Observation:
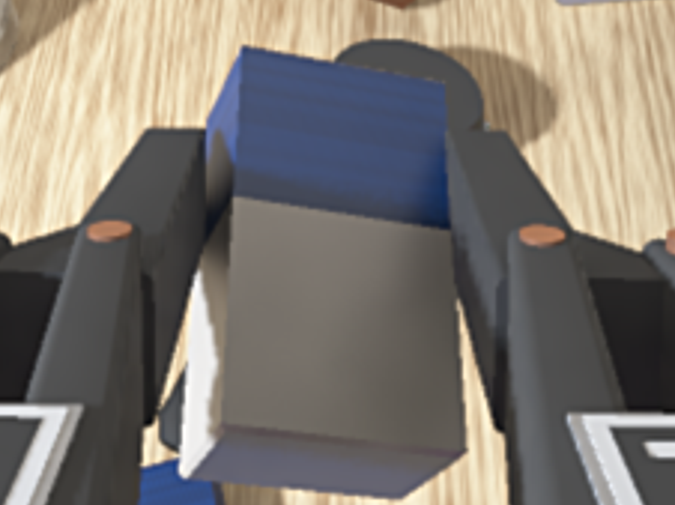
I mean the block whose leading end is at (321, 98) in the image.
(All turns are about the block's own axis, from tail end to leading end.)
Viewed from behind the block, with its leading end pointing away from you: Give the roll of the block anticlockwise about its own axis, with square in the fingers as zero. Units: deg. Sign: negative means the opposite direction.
-18
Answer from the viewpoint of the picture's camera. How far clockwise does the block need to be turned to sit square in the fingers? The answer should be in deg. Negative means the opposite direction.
-18
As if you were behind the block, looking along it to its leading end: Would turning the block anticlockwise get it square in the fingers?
yes
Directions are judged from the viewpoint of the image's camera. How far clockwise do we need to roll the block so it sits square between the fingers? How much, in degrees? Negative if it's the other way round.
-18
